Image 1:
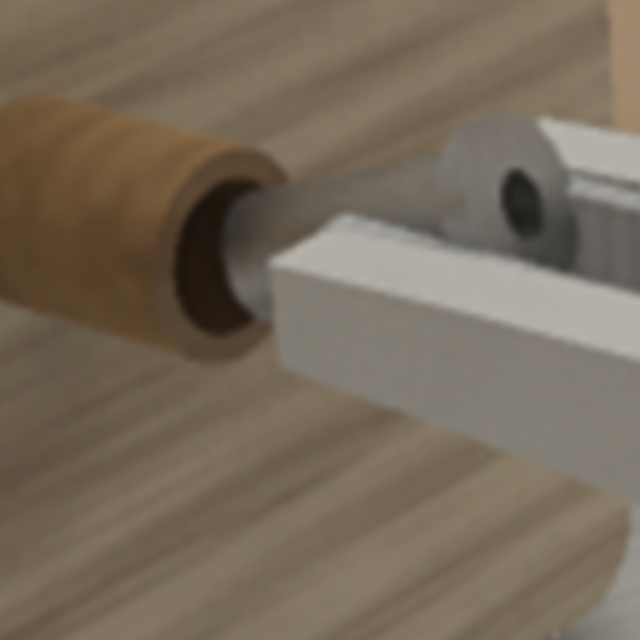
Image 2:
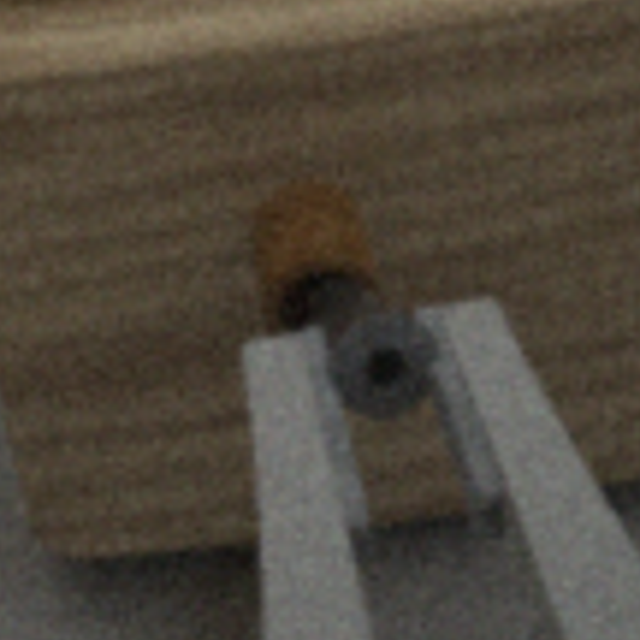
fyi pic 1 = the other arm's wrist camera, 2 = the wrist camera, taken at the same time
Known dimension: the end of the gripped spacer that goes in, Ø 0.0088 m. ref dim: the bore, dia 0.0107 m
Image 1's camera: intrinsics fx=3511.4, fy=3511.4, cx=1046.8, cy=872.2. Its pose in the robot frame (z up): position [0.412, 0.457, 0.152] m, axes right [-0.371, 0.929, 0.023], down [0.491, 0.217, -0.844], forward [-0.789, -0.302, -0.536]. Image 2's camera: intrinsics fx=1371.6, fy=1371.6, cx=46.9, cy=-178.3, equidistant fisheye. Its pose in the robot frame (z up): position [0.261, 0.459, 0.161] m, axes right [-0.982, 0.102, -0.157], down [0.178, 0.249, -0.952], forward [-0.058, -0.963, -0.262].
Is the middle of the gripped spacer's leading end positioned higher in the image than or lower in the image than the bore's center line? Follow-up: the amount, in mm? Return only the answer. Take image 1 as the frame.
0.6 mm higher
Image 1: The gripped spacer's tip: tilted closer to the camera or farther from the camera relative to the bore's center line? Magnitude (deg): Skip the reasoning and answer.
3° farther
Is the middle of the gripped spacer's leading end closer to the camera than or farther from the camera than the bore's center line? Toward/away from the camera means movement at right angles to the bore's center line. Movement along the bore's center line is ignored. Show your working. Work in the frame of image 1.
Image 1: tip at (269, 258), bore at (229, 256)
Image 2: tip at (340, 316), bore at (323, 307)
Let g be the gap along the axis, d the offset away from image 1's camera, and s the offset downward in image 1
s ≈ -0.6 mm
In image 1 it looks 2.5 mm out along the axis: 0.76 g + 0.65 d = 2.5
In image 2 it looks 1.8 mm across the axis (right is positive): 0.82 d - 0.58 s = 1.8
Solving: g = 1.8 mm, d = 1.8 mm
=> Farther
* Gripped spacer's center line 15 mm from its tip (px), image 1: (449, 220)
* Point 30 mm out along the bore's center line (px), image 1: (597, 361)
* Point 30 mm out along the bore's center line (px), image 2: (356, 476)
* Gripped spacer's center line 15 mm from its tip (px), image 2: (372, 351)
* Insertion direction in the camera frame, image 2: [0.05, -0.27, 0.96]
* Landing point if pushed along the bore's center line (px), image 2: (338, 307)
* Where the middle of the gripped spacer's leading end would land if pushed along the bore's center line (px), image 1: (249, 252)
